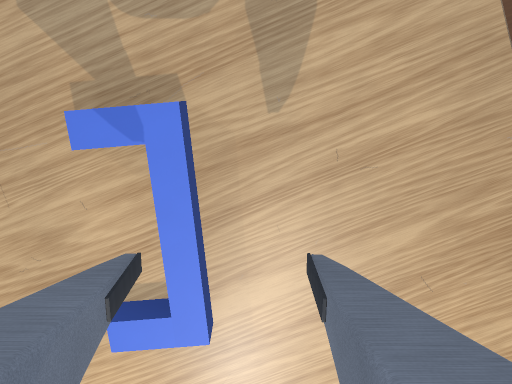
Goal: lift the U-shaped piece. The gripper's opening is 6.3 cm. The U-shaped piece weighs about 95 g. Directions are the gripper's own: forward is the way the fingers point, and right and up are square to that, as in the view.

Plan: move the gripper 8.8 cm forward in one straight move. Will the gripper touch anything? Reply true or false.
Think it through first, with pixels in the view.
Path of the gripper's tip: [224, 262] to [234, 201]
Height above the table: 9.1 cm to 0.3 cm
After 6.7 cm, a finger hits the U-shaped piece at [174, 204].
Answer: true
